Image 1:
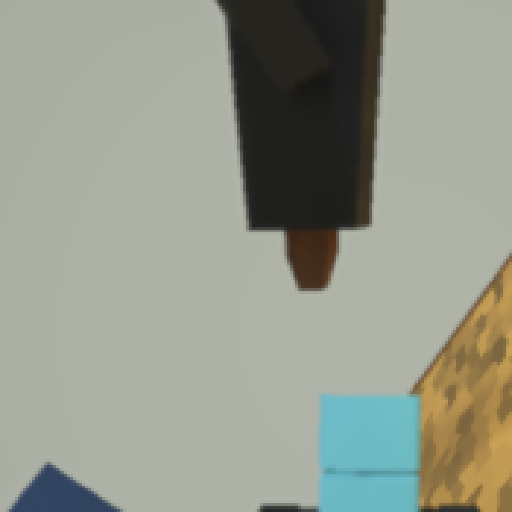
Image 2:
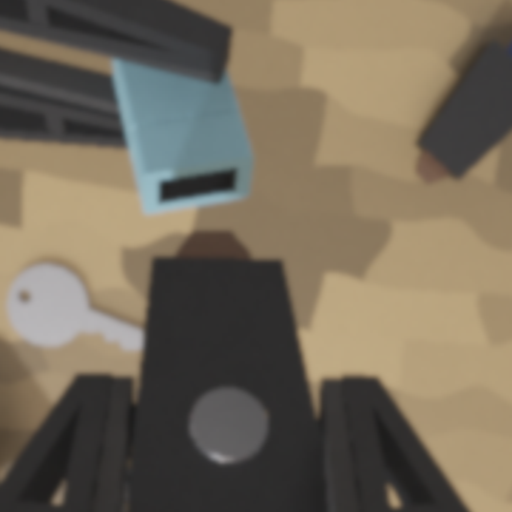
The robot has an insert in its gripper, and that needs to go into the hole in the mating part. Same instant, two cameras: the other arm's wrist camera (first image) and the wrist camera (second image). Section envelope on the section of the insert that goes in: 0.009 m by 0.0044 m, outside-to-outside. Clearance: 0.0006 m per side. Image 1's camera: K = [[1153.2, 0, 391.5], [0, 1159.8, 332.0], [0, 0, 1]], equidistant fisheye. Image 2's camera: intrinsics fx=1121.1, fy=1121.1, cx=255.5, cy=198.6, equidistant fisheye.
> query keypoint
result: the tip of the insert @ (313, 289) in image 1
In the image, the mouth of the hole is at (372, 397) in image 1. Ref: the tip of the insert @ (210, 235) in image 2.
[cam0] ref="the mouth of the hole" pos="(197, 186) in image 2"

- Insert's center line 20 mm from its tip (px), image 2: (217, 387)
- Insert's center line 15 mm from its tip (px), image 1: (311, 142)
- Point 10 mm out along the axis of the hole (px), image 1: (373, 300)
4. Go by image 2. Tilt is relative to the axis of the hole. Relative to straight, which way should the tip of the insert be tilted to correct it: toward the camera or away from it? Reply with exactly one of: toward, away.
toward
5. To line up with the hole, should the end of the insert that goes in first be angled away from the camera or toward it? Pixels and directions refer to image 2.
toward
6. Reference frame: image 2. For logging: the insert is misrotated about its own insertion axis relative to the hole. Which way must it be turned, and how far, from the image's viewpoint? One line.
counterclockwise 4 degrees
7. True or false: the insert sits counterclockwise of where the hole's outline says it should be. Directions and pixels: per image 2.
False.
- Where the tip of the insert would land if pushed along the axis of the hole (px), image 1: (311, 396)
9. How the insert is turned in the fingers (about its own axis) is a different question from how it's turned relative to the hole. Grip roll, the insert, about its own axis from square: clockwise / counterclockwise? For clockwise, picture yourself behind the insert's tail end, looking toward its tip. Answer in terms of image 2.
Clockwise
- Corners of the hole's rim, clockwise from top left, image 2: (159, 180), (237, 167), (234, 191), (159, 203)
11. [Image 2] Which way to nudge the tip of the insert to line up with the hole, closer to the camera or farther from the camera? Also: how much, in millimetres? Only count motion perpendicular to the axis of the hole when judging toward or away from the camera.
6.2 mm farther
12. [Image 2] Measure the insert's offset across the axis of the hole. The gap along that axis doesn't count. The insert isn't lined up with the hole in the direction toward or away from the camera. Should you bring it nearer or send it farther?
Farther
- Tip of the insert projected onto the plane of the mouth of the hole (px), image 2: (191, 161)
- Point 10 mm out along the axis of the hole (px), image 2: (214, 251)
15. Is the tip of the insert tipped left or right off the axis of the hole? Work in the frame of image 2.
Right
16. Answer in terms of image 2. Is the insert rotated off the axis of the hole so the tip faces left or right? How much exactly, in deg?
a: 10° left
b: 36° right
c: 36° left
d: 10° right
d
